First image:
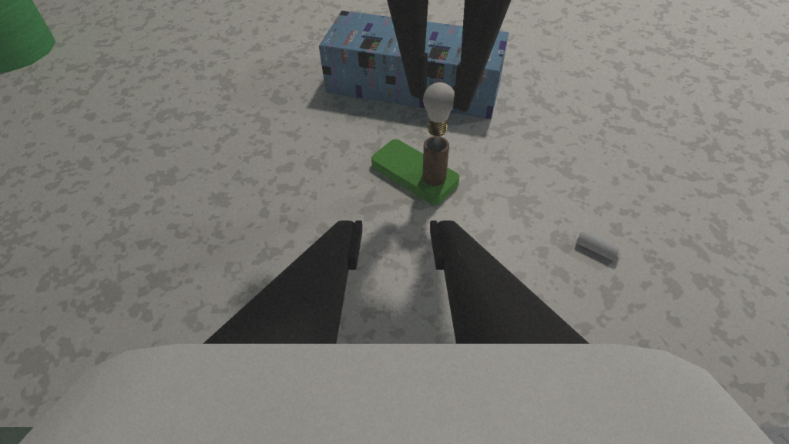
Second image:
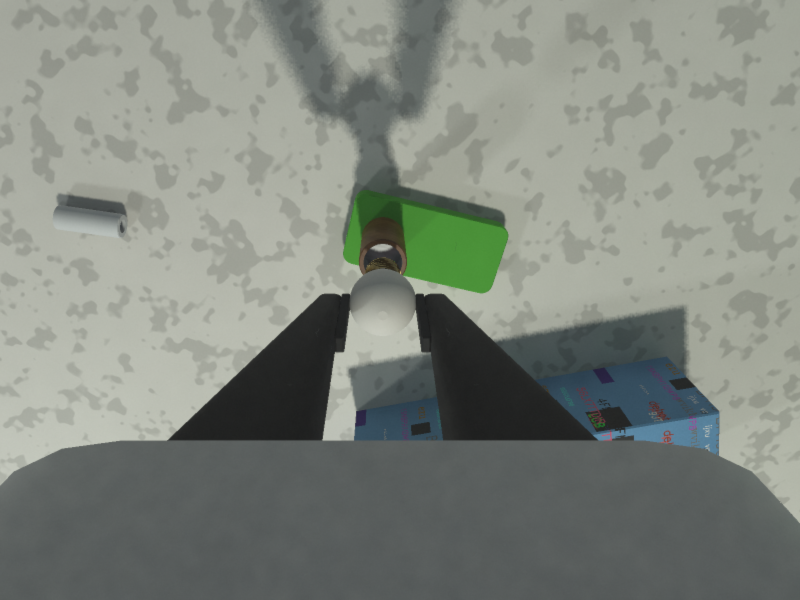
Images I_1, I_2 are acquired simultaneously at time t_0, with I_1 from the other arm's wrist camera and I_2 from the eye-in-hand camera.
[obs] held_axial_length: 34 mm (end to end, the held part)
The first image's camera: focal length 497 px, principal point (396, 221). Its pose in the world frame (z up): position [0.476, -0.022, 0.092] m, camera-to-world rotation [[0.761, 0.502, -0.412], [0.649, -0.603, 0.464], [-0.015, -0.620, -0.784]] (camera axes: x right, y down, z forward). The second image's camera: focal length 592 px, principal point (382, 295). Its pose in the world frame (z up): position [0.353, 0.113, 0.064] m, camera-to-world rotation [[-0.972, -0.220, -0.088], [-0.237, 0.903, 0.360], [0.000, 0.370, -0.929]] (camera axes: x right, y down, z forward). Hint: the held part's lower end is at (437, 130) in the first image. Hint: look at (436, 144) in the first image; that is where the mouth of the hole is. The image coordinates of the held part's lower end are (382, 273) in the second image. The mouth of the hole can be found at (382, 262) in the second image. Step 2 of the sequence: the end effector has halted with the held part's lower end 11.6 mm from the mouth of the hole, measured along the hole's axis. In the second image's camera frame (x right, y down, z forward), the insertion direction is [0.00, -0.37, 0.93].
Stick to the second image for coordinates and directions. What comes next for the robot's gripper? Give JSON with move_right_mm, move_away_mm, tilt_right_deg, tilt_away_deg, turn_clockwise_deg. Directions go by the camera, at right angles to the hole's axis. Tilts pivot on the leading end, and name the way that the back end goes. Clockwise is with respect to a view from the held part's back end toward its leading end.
{"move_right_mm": 0.0, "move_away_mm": 0.1, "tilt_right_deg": 0, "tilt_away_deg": 0, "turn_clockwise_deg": 0}
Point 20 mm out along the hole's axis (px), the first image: (438, 120)
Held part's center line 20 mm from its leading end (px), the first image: (439, 105)
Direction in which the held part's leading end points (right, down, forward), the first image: [0.02, 0.62, 0.78]
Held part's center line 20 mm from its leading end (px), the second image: (382, 296)
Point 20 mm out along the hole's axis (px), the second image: (382, 283)
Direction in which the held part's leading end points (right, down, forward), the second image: [0.00, -0.37, 0.93]
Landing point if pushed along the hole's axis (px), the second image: (382, 262)
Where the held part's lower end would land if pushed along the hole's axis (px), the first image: (436, 144)
